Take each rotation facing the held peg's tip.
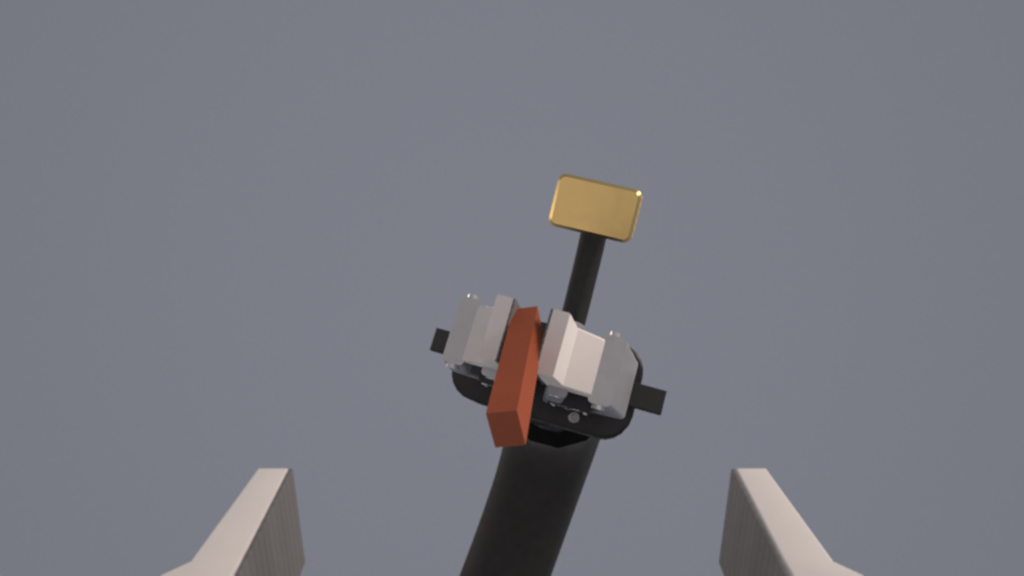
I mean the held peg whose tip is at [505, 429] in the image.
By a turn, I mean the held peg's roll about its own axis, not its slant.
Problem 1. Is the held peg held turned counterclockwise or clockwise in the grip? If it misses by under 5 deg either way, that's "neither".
Counterclockwise
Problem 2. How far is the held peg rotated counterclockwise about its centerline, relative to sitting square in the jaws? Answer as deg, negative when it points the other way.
+20
